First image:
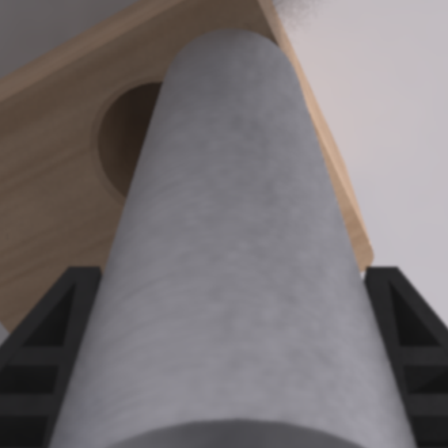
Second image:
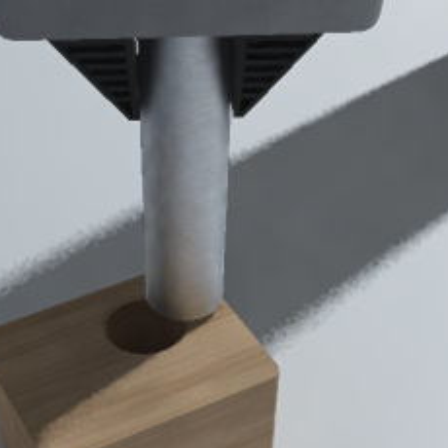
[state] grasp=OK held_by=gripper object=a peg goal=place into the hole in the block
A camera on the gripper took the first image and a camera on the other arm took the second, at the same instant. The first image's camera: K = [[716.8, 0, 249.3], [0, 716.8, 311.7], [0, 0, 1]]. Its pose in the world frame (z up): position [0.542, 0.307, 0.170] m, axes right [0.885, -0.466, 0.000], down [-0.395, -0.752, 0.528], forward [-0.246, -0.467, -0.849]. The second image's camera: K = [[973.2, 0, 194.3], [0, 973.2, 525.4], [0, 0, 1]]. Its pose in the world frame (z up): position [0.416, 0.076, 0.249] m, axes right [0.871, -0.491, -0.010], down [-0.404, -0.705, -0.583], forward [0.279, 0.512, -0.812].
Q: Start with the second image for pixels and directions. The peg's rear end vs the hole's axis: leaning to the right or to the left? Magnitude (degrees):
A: right, 1°

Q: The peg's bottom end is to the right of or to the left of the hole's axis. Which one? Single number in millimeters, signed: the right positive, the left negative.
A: 12.1

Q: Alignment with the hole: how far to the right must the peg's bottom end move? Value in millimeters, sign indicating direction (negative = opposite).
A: -12.1

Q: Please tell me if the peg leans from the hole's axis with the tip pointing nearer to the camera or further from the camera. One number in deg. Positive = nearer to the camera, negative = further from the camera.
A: 0

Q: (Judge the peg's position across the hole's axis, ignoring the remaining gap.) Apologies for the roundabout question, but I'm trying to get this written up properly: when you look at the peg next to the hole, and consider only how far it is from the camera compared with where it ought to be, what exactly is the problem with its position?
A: It's too far from the camera

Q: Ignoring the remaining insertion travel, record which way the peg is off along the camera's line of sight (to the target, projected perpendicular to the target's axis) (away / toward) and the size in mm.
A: Away, 9.3 mm
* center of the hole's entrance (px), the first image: [164, 152]
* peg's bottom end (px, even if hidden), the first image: [231, 98]
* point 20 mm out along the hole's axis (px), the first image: [151, 197]
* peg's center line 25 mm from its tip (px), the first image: [231, 148]
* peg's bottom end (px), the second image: [184, 299]
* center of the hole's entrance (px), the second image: [145, 323]
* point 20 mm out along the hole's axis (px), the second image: [141, 270]
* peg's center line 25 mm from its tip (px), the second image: [184, 232]
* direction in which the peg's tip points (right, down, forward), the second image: [-0.01, 0.58, 0.81]
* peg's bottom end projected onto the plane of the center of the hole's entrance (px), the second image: [184, 300]
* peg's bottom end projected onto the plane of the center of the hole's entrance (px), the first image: [231, 98]

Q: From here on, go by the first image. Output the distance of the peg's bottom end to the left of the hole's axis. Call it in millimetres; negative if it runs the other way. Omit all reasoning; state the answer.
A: -9.4

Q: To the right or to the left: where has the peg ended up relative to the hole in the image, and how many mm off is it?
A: To the right, 9.4 mm

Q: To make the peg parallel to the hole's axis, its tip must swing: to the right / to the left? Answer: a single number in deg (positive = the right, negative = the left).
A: 1

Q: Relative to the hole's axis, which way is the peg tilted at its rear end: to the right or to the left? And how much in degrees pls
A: right, 1°
